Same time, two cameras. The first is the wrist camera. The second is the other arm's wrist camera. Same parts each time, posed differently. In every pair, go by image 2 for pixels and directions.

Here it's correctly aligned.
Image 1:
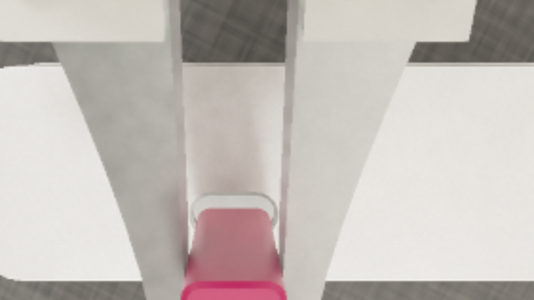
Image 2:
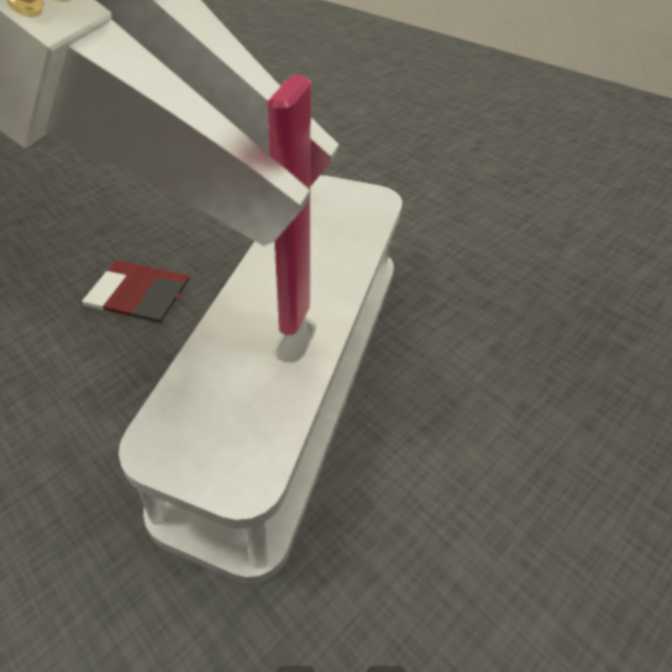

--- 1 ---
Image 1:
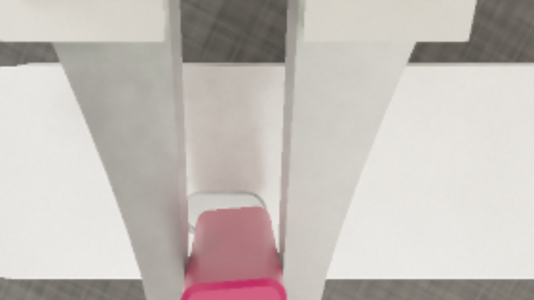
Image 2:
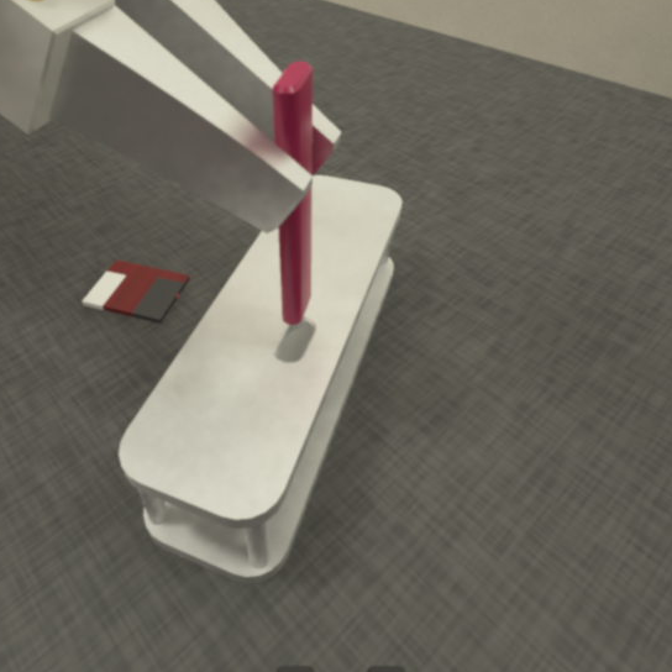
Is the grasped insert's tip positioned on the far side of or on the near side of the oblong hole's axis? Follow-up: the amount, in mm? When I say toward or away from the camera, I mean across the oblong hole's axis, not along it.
far side, 2 mm
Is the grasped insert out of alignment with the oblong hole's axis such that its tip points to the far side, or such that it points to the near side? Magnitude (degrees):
0°
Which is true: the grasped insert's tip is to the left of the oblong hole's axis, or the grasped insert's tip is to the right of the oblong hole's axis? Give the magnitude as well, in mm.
right, 1 mm
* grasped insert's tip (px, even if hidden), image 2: (297, 308)
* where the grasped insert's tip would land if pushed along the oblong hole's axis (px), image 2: (297, 333)

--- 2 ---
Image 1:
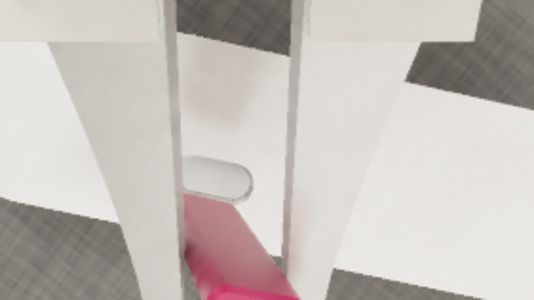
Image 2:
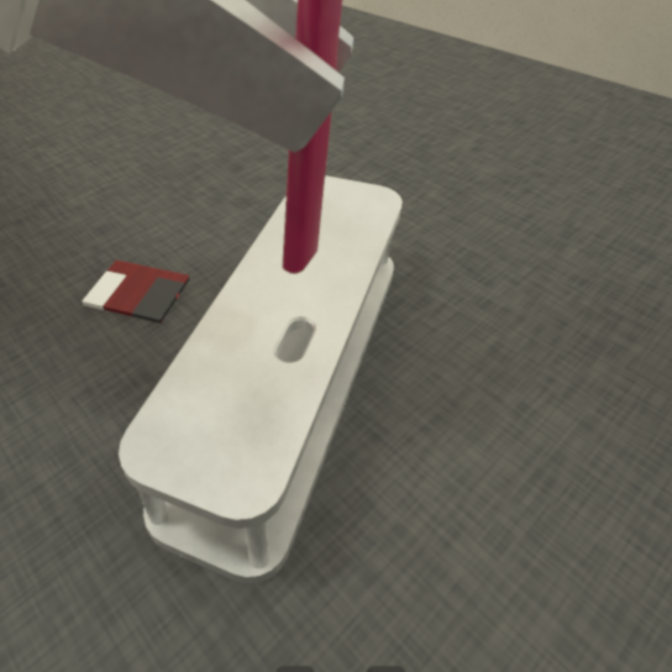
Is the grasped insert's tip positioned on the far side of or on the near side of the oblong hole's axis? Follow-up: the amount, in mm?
near side, 2 mm
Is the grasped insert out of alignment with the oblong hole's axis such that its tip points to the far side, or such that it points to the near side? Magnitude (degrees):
near side, 8°
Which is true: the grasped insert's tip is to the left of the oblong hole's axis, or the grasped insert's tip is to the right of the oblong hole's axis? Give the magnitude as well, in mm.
right, 2 mm
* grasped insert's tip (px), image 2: (300, 260)
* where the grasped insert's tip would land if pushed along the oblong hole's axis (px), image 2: (301, 344)

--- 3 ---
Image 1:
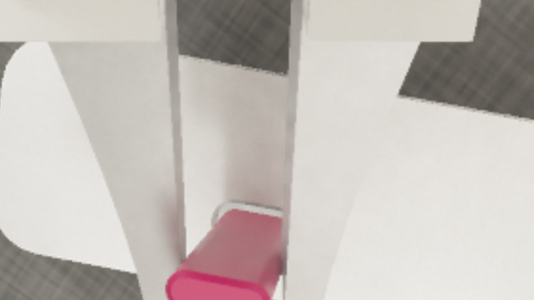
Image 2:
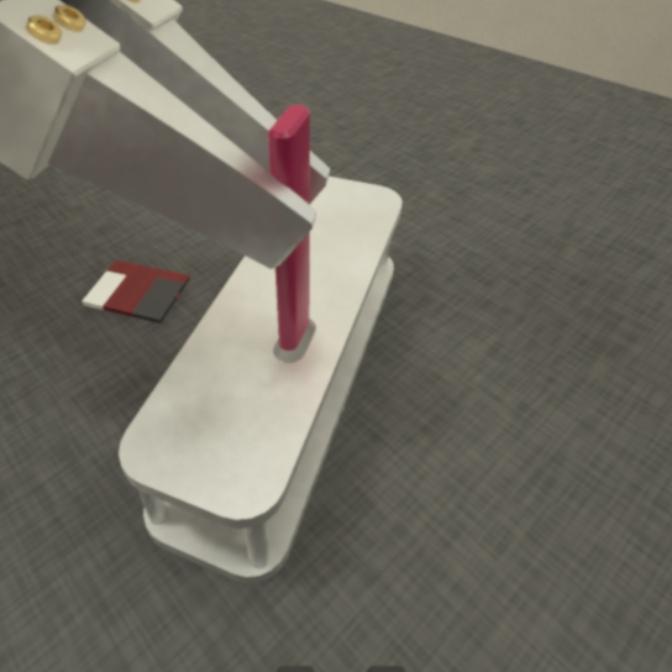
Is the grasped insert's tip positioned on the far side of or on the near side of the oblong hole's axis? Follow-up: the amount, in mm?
0 mm
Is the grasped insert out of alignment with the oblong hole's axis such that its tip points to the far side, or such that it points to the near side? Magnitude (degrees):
0°
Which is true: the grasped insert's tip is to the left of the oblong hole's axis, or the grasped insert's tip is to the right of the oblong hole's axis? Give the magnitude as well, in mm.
0 mm
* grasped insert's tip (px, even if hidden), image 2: (294, 334)
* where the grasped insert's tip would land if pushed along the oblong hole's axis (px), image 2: (294, 337)

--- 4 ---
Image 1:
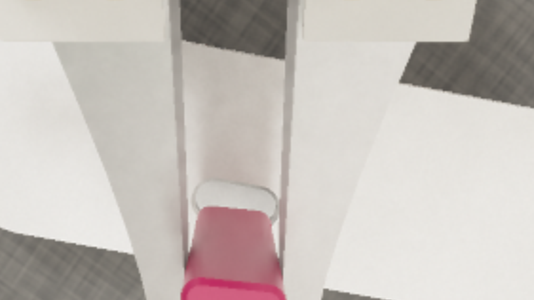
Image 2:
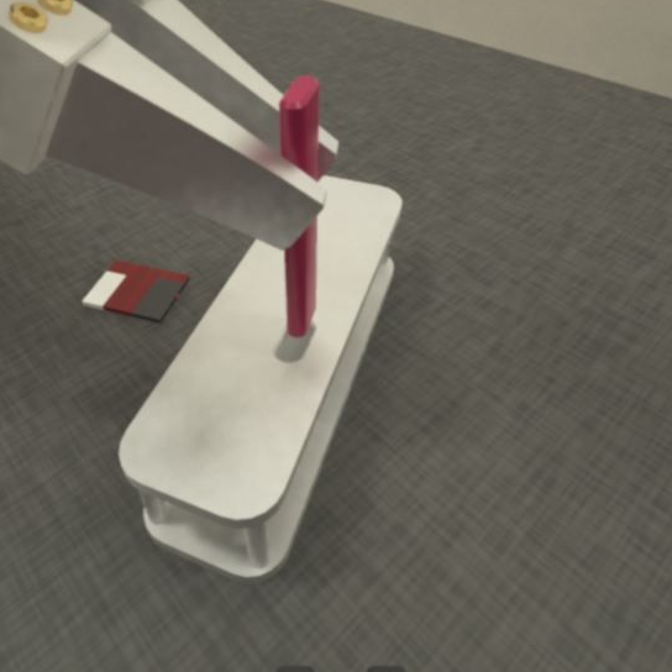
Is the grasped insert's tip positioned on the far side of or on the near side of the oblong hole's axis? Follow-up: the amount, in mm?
near side, 1 mm
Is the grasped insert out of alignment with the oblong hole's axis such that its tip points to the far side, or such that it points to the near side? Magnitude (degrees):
0°
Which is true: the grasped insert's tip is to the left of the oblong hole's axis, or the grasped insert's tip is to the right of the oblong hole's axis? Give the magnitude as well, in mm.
right, 2 mm
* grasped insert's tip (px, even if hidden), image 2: (301, 320)
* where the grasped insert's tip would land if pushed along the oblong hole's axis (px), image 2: (302, 340)
